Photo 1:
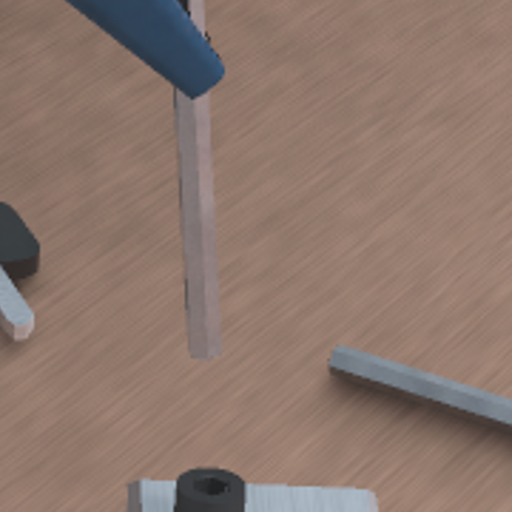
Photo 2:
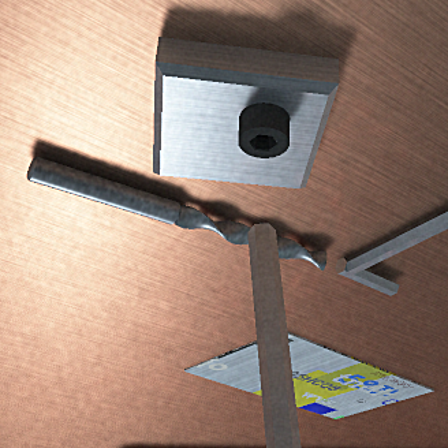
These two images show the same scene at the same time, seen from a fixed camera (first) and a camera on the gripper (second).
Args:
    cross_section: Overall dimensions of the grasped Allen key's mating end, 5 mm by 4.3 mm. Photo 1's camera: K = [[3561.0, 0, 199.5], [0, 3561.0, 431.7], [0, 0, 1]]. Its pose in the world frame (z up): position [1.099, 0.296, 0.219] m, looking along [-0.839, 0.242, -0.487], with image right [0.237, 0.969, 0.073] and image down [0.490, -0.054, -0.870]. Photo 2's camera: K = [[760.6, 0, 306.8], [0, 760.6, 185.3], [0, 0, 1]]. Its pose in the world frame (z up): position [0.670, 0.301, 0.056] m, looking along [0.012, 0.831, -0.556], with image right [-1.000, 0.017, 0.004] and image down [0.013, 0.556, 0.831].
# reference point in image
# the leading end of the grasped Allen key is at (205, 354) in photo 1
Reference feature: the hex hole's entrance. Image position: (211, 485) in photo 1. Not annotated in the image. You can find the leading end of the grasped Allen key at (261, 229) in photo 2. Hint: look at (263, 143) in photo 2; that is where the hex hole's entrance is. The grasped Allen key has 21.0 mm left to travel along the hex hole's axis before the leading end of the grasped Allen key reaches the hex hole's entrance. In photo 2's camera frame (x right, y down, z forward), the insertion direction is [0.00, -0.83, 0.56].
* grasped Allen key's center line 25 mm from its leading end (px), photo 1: (195, 184)
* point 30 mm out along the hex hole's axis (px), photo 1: (227, 296)
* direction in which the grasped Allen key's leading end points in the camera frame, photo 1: [0.05, 0.91, 0.41]
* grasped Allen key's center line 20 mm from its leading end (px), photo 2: (271, 329)
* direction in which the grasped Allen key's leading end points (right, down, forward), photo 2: [-0.12, -0.77, 0.63]
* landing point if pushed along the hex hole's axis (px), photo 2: (264, 135)
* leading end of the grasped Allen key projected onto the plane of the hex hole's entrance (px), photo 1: (194, 484)
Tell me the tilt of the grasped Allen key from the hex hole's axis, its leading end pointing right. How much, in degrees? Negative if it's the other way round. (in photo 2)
-6
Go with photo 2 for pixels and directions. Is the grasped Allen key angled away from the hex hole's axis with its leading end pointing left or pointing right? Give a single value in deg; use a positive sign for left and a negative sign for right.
6
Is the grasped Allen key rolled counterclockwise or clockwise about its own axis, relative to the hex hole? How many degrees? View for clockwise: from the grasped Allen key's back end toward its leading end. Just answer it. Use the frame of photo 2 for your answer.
9° counterclockwise
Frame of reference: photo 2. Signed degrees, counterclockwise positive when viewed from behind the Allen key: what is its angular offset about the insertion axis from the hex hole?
+9
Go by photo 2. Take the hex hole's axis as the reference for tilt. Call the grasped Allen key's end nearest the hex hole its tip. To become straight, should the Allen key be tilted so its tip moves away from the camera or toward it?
It should be tilted so its tip moves toward the camera.
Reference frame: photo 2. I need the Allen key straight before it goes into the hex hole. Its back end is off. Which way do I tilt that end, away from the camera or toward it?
Away from the camera.
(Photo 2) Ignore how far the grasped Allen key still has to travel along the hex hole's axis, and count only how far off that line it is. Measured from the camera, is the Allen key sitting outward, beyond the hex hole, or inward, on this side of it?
Inward
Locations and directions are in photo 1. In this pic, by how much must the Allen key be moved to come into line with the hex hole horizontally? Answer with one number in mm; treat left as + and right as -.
-2.4 mm
